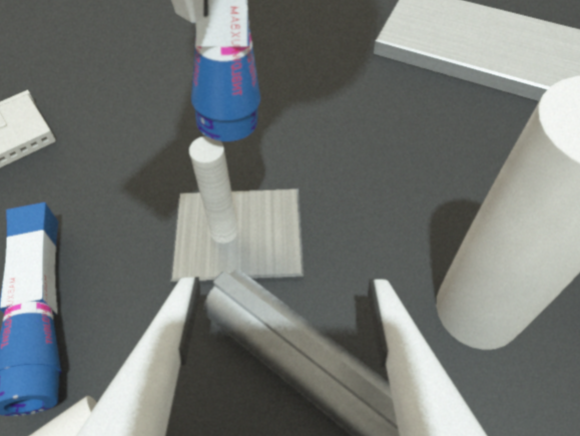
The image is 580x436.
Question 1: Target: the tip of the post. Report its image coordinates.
[206, 149]
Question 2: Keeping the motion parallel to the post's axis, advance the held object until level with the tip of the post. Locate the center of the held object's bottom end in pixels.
[228, 129]
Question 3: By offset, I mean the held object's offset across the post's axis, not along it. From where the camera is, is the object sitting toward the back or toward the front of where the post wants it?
back
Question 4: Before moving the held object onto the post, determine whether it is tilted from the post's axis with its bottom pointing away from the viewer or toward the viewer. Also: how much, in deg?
4 deg toward
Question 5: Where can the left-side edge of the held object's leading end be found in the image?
[196, 123]
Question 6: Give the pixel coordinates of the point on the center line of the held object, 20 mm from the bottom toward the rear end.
[224, 59]
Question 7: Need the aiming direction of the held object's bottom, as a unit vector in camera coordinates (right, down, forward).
[-0.05, 0.63, 0.77]
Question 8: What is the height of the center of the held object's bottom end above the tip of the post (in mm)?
3.4
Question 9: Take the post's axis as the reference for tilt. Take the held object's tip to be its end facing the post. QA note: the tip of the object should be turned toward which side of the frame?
Right
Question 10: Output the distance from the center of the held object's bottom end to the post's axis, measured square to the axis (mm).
9.2
